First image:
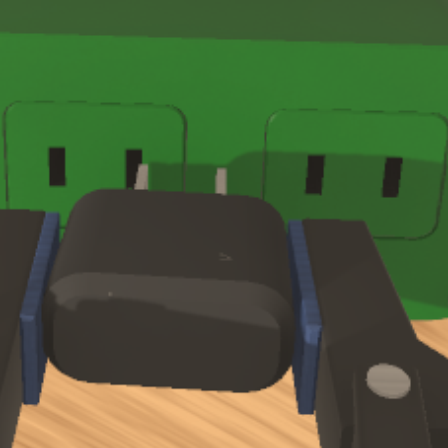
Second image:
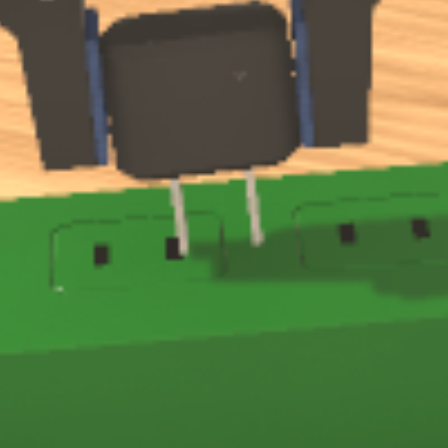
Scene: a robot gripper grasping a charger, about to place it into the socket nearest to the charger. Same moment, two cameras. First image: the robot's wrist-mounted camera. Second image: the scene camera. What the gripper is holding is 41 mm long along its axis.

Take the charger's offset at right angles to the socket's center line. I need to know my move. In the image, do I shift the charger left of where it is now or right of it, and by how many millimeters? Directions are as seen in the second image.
Left of it, 14.5 mm

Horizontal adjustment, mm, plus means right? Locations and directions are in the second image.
-14.5 mm

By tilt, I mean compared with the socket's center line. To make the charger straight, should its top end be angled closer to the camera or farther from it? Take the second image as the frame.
It should be angled closer to the camera.

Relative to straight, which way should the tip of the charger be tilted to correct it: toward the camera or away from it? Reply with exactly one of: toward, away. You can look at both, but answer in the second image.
away

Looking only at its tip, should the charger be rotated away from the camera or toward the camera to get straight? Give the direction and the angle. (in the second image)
Away from the camera, 2°

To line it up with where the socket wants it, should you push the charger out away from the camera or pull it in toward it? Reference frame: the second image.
Push out

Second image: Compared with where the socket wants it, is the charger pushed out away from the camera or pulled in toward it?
Pulled in

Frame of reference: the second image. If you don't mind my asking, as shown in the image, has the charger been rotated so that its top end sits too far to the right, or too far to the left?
Its top end sits 2° too far to the left.

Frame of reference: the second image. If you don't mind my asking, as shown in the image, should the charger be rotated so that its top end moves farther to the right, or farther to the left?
Its top end should move 2° farther to the right.

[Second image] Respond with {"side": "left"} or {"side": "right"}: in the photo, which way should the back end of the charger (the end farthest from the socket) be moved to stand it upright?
{"side": "right"}
